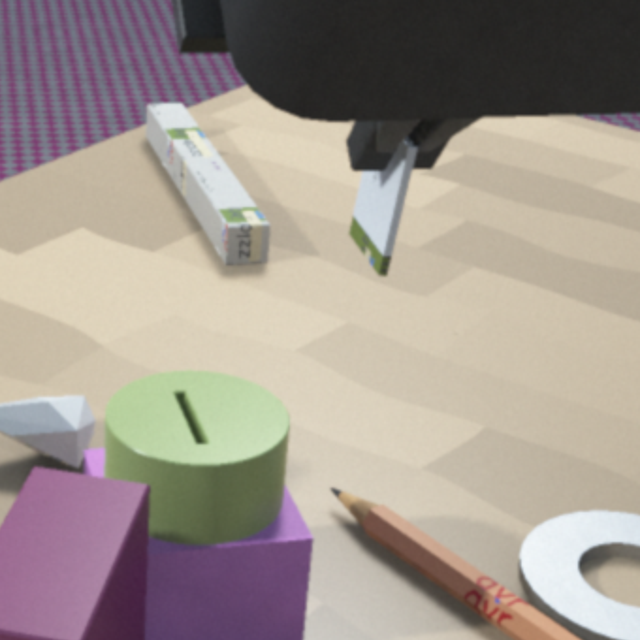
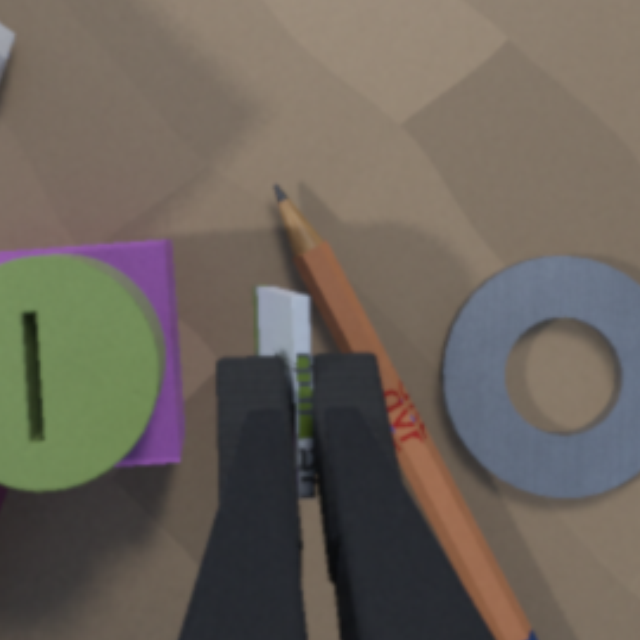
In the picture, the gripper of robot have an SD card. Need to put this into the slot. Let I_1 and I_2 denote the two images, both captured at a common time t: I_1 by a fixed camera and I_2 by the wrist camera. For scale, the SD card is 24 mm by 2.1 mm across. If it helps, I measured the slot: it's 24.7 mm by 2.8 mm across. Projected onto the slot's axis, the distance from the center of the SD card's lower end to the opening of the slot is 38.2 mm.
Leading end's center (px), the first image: (367, 255)
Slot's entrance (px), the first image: (190, 416)
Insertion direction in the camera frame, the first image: [-0.03, 0.90, 0.44]
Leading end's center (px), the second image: (261, 364)
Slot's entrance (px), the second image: (33, 377)
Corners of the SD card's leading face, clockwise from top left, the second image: (252, 285), (265, 284), (271, 443), (257, 444)
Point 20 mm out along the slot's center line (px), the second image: (10, 394)
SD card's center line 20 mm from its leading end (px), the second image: (285, 383)
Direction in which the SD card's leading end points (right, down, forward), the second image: [-0.12, 0.06, 0.99]
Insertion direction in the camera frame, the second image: [0.00, 0.05, 1.00]
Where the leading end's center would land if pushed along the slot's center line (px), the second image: (253, 337)
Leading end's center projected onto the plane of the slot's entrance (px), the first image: (352, 394)

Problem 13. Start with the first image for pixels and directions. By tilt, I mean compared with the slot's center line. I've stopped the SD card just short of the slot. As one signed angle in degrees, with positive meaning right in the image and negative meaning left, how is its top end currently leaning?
6°

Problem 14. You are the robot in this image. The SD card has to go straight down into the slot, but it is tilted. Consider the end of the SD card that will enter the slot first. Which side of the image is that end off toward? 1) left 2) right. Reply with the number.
1

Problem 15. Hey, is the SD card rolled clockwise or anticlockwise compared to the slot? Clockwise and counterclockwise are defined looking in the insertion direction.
Clockwise

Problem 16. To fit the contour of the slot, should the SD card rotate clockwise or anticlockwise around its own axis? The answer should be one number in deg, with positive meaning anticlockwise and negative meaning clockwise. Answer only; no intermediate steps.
2

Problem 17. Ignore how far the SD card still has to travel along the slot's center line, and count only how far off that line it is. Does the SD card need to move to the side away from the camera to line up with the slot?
No

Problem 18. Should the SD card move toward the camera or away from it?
toward

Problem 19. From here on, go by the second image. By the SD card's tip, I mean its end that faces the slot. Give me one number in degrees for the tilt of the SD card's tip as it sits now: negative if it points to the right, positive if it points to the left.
+7°
